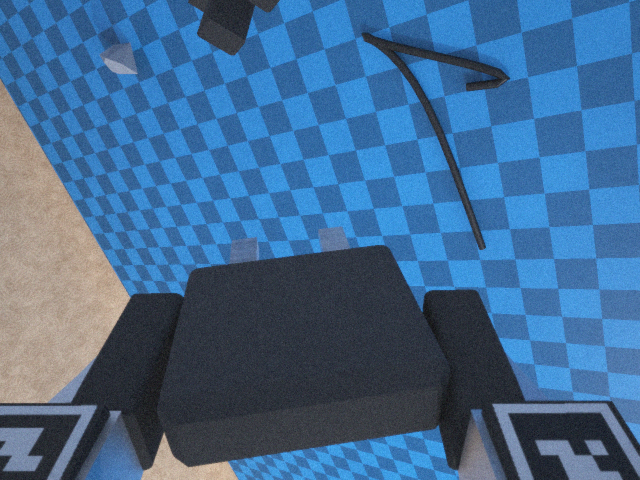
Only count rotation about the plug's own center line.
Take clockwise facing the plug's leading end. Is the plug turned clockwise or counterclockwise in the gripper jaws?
clockwise

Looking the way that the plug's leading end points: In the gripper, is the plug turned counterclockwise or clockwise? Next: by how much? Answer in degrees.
3° counterclockwise
